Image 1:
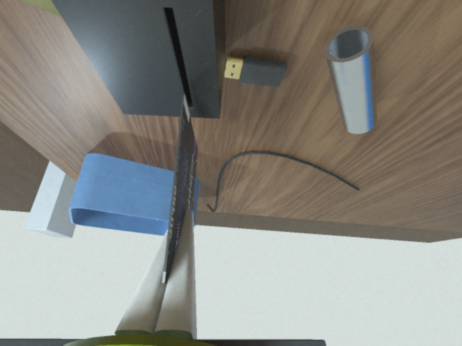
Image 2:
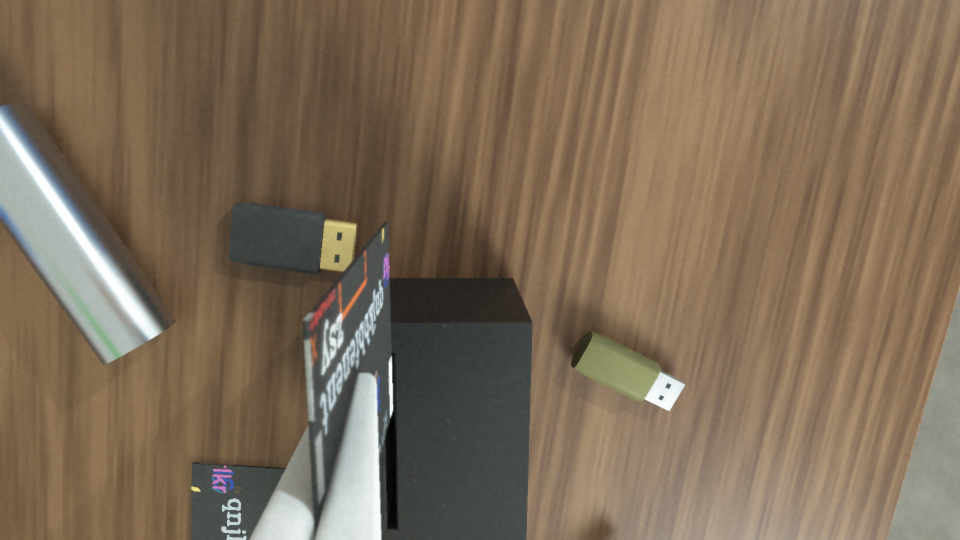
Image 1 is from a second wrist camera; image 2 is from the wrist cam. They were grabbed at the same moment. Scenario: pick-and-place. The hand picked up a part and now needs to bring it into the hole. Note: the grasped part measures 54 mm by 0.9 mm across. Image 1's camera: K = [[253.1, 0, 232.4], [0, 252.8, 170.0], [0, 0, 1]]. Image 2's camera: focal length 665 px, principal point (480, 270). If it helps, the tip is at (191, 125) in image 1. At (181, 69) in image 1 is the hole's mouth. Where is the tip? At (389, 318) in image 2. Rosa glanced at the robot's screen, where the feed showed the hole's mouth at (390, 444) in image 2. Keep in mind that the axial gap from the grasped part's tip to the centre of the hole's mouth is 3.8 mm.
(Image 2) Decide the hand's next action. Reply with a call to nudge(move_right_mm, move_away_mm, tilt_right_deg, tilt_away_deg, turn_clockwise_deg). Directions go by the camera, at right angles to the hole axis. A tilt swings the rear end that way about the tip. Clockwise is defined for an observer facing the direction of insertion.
nudge(7.8, 38.7, 2, -2, 0)
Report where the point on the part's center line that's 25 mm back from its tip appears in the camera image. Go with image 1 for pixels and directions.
(188, 162)
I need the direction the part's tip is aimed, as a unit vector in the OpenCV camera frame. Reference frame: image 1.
[0.00, -0.91, 0.42]
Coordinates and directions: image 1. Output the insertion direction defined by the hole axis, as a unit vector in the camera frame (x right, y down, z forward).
[0.05, -0.92, 0.40]
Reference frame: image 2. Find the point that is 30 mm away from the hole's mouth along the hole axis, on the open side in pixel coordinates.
(380, 500)
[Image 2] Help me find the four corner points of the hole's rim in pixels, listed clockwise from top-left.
(383, 353), (393, 353), (397, 529), (386, 530)
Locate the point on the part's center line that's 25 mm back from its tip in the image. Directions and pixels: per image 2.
(375, 350)
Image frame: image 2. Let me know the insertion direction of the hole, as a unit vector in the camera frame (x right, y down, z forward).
[-0.05, -0.21, 0.98]
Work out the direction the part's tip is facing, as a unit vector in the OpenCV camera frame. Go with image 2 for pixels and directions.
[0.00, -0.23, 0.97]
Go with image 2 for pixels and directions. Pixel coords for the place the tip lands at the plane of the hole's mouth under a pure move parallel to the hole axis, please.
(390, 314)
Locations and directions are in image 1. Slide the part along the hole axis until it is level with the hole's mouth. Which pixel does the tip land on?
(192, 119)
